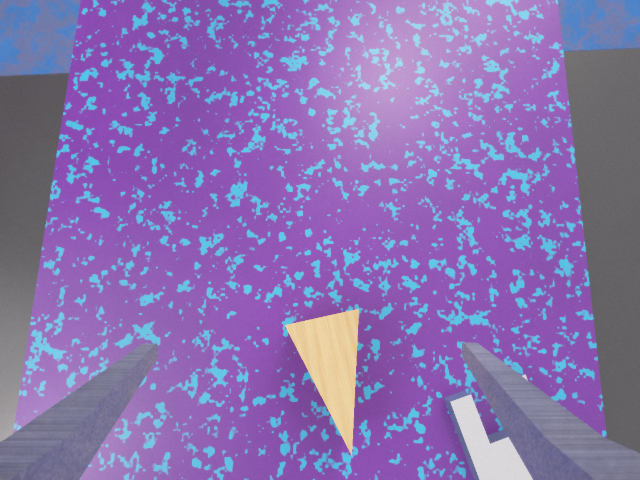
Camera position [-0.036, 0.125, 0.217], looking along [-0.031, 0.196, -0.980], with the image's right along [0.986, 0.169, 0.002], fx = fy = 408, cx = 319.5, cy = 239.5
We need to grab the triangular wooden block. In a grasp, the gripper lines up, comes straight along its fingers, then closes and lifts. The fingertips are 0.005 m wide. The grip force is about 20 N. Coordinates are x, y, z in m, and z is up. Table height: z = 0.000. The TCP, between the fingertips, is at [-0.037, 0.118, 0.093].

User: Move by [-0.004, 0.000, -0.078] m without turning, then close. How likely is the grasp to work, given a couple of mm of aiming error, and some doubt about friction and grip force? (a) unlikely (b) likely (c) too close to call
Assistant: b
